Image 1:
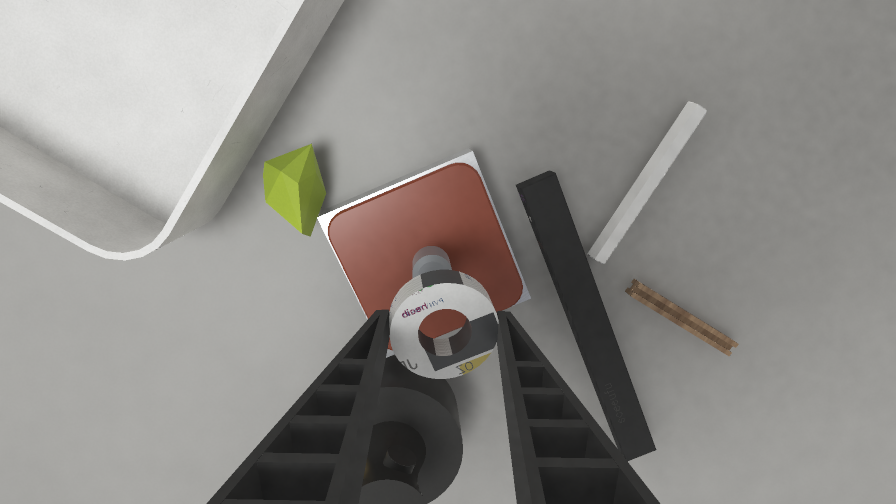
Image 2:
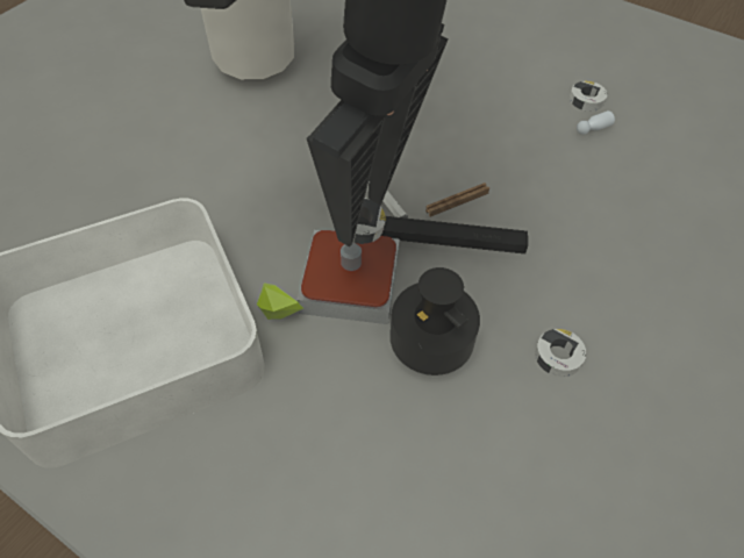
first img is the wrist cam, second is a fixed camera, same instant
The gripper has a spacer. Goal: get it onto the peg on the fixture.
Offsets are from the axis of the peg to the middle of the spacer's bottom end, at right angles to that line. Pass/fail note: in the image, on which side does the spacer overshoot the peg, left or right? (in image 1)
Right
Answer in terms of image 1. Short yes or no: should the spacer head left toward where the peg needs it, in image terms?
Yes
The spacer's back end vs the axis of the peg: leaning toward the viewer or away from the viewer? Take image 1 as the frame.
away
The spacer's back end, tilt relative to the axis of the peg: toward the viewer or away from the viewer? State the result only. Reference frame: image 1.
away
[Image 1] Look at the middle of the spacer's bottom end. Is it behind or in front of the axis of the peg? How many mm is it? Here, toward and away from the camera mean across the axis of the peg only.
behind, 5.3 mm
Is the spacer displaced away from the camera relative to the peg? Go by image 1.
Yes
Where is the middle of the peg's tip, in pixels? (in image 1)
(432, 275)
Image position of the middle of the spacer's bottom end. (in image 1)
(441, 316)
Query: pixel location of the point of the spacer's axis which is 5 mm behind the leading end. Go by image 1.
(443, 324)
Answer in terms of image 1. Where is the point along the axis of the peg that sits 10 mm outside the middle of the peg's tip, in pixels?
(433, 284)
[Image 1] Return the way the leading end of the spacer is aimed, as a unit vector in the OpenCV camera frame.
[-0.12, -0.37, 0.92]
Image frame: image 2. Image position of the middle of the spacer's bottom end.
(358, 224)
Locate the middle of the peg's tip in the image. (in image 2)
(351, 249)
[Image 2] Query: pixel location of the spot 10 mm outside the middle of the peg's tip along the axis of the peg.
(350, 239)
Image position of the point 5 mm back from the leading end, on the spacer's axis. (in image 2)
(359, 220)
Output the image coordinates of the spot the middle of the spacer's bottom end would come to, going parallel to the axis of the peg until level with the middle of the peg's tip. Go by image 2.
(358, 250)
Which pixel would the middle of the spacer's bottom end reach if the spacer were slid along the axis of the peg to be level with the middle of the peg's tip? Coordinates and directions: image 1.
(437, 289)
